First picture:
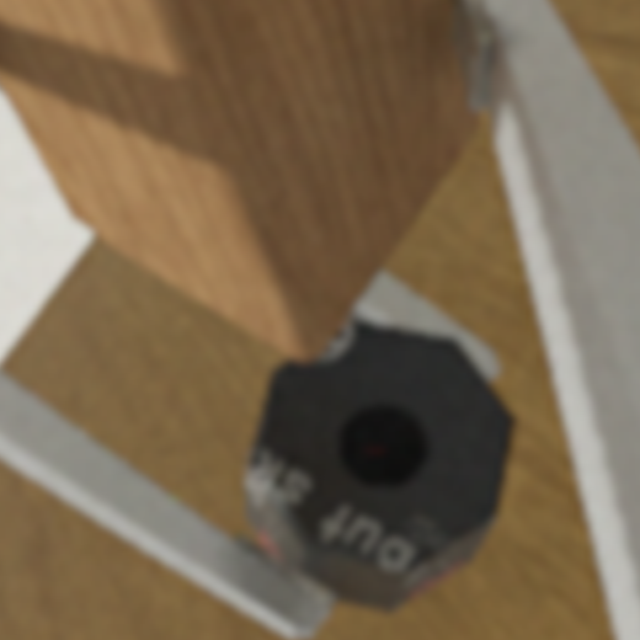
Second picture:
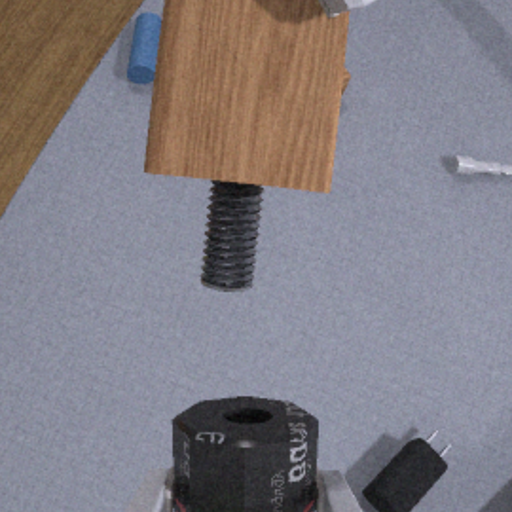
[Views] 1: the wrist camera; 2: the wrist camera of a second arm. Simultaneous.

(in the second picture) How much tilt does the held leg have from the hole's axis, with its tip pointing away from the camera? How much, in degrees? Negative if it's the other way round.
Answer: 9

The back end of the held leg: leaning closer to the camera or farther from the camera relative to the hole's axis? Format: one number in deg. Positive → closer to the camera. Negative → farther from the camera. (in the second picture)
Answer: 9

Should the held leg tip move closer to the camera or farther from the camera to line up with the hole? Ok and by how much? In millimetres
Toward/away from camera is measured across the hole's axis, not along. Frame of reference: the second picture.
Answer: 16 mm farther

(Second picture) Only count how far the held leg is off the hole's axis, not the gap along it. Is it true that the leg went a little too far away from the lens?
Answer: No

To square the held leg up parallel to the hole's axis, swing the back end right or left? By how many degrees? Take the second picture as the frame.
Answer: 6° left

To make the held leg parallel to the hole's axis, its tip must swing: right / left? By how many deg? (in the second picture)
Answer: 6° right

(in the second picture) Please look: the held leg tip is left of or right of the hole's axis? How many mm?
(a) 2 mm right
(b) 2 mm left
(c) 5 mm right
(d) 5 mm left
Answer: d

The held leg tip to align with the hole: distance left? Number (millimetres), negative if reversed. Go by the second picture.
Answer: -5

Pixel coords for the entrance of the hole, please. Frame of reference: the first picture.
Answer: (384, 445)

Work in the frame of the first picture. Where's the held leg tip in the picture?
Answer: (303, 247)

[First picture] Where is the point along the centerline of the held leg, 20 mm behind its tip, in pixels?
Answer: (273, 168)

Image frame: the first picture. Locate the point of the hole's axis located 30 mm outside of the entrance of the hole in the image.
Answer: (408, 363)

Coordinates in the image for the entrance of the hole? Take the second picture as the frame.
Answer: (248, 415)

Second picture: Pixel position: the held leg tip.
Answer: (226, 284)

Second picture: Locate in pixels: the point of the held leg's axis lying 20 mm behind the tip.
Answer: (238, 176)

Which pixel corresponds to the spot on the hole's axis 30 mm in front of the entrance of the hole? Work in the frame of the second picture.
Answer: (249, 278)

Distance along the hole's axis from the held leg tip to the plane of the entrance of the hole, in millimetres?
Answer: 31 mm

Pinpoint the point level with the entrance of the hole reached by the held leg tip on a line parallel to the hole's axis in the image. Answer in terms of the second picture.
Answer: (226, 442)

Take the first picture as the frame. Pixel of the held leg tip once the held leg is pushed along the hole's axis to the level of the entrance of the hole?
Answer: (292, 344)
